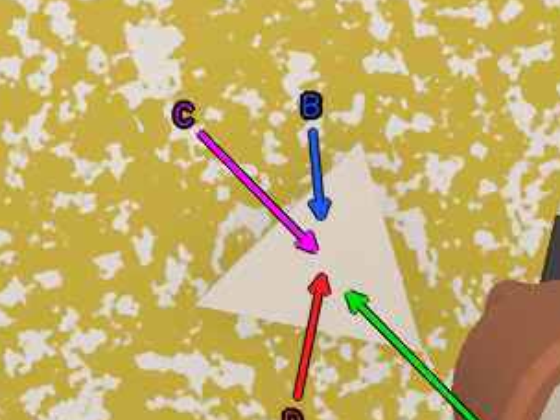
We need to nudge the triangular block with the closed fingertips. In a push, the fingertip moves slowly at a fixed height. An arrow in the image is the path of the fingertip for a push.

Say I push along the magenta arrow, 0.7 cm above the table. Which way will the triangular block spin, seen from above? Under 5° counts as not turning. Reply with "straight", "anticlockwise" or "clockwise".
straight
